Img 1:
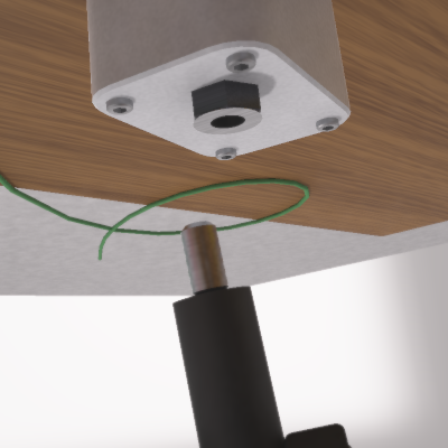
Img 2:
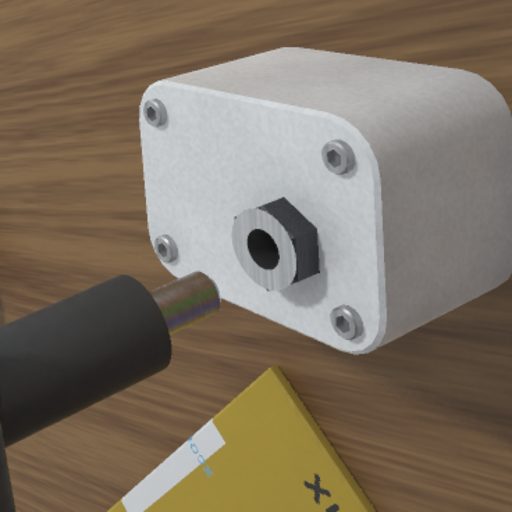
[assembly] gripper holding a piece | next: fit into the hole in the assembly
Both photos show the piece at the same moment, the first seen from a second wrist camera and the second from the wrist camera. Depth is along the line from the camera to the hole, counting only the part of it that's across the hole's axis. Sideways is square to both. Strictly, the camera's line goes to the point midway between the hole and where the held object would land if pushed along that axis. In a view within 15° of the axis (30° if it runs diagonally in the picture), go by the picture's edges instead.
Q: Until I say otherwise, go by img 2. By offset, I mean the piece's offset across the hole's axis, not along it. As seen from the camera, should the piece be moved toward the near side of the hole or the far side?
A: far

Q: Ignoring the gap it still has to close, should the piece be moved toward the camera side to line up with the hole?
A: No

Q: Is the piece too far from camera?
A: No

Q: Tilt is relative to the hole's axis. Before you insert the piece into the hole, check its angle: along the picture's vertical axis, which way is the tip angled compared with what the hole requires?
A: Up

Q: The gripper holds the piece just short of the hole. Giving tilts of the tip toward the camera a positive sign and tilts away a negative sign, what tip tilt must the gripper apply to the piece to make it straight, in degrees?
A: -5.7°

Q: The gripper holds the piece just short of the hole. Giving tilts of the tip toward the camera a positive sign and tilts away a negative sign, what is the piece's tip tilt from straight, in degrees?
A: +5.7°
